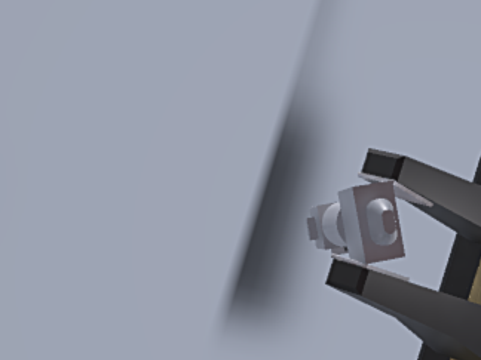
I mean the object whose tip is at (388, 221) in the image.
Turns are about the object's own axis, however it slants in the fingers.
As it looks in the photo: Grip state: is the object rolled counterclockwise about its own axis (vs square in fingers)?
yes
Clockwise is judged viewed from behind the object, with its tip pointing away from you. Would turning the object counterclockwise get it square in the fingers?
yes
